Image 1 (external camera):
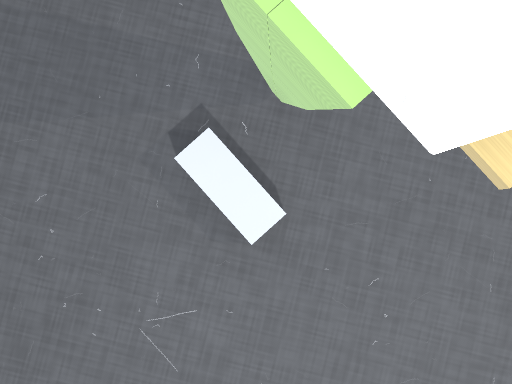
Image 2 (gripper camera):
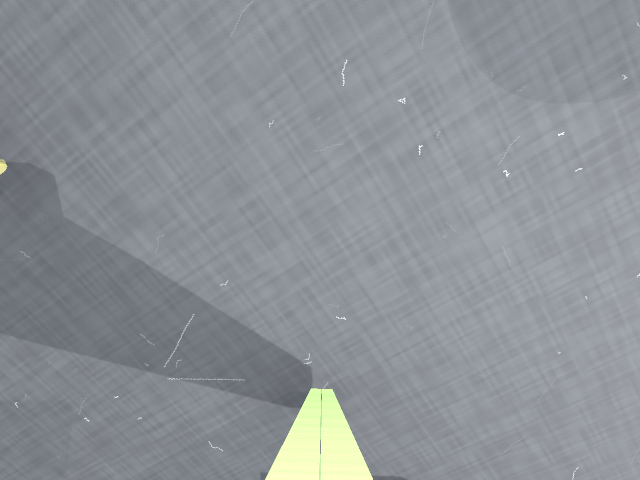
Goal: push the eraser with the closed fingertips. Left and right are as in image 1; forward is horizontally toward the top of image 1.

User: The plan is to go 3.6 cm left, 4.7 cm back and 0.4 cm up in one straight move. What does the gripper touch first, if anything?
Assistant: The eraser
